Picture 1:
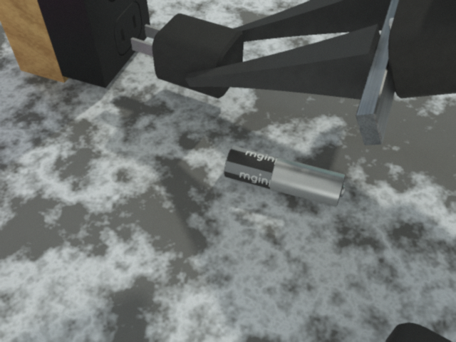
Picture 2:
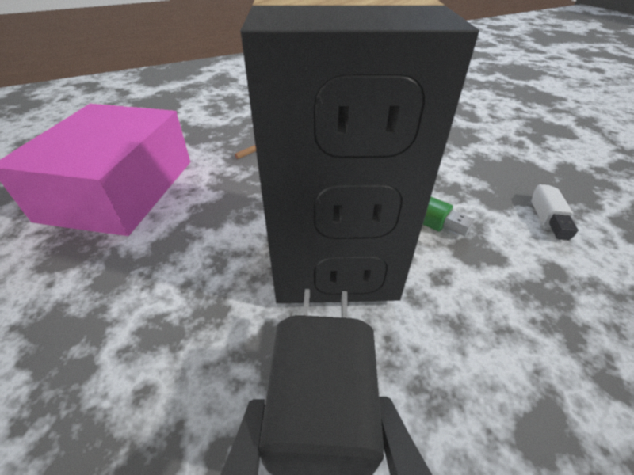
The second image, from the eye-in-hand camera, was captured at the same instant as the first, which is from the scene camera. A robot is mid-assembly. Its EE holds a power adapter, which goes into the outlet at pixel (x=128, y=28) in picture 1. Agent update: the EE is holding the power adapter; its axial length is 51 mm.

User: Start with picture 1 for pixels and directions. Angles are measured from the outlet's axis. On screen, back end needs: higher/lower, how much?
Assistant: Higher, 3°
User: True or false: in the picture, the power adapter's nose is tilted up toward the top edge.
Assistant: True
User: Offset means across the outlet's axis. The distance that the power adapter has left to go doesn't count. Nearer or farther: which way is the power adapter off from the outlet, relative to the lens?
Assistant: Nearer
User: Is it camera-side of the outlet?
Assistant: Yes.
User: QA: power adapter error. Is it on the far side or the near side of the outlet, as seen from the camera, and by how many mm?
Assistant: Near side, 10.7 mm
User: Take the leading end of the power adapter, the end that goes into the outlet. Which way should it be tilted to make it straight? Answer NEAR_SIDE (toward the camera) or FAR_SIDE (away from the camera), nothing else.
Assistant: NEAR_SIDE
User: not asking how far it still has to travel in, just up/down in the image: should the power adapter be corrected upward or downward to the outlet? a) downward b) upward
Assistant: b
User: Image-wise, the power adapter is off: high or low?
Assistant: Low
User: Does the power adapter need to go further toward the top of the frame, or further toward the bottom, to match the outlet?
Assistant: Further toward the top
